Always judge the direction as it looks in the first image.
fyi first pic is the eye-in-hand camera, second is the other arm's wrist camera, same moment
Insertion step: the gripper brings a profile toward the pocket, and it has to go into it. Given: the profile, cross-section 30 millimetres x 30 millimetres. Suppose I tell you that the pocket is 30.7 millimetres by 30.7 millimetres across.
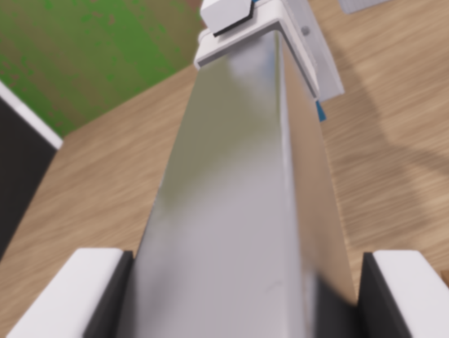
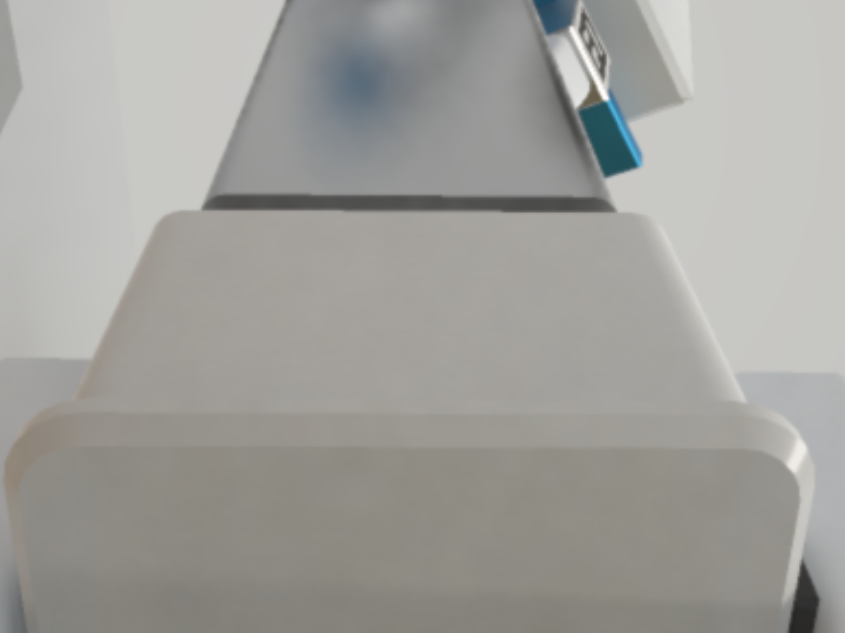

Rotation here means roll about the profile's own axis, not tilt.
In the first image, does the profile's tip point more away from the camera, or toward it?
away

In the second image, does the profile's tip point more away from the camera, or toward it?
toward

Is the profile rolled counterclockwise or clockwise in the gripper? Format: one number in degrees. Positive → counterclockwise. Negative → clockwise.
29
